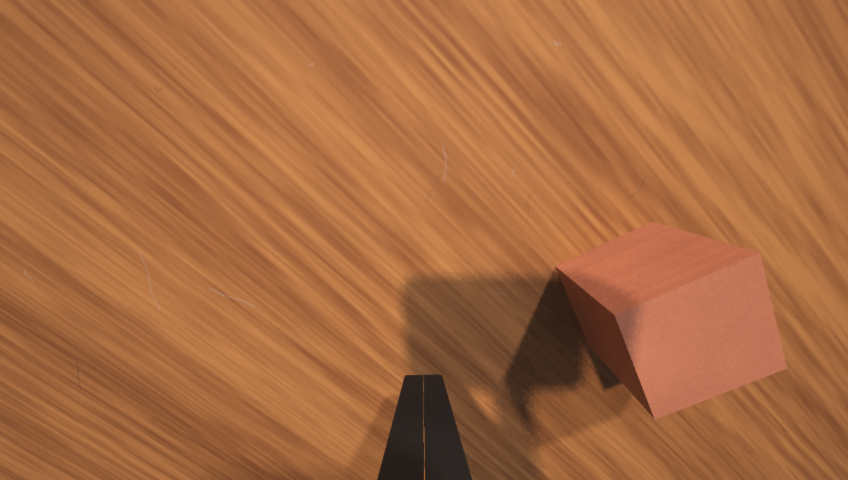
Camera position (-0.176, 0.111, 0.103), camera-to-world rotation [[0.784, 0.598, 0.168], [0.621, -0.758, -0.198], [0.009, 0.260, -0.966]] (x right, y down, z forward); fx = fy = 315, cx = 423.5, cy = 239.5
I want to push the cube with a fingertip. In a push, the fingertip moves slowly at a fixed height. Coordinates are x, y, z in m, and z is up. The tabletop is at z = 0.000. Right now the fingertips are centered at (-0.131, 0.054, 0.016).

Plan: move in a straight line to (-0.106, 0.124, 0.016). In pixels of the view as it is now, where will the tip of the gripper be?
(633, 272)

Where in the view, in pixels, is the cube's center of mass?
(653, 309)

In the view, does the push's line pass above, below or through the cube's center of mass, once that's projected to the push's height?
Above it

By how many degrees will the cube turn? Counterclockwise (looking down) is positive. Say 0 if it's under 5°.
-42

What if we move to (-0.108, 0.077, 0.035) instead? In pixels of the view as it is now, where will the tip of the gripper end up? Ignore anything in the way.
(544, 426)

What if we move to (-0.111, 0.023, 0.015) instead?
(412, 470)

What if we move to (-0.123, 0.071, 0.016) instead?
(475, 363)
